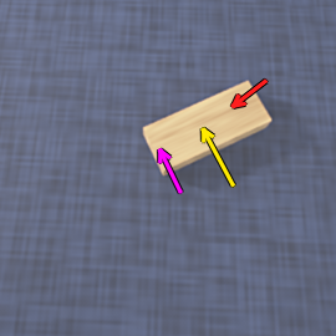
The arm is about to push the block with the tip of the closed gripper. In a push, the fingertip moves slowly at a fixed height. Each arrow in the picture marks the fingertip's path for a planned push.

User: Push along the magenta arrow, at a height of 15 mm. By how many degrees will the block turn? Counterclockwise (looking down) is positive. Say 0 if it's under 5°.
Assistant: -21
